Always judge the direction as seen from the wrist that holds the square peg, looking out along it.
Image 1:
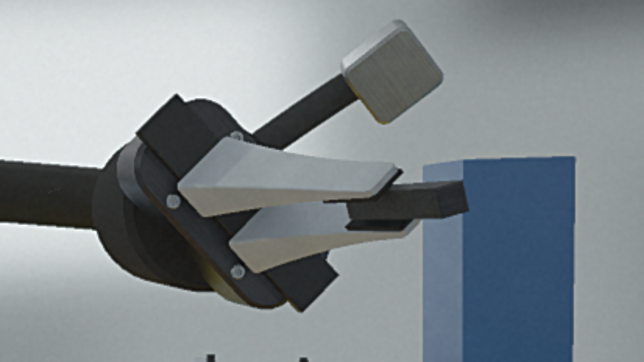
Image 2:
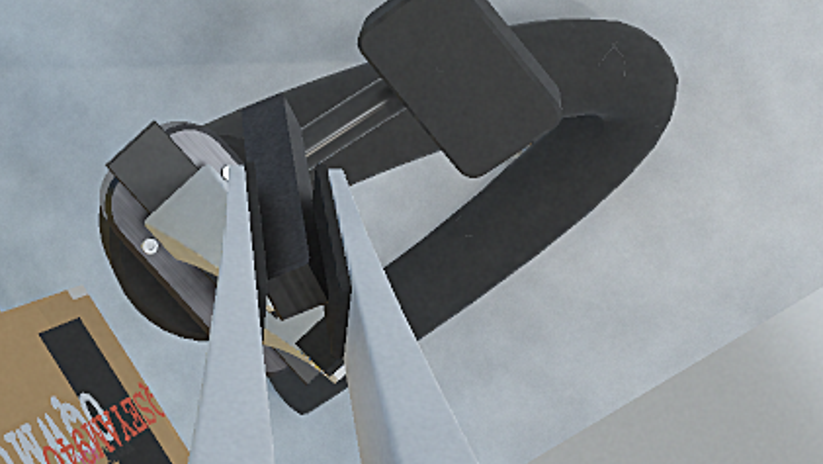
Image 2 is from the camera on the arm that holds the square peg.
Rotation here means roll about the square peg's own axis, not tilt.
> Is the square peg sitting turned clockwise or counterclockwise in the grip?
Counterclockwise
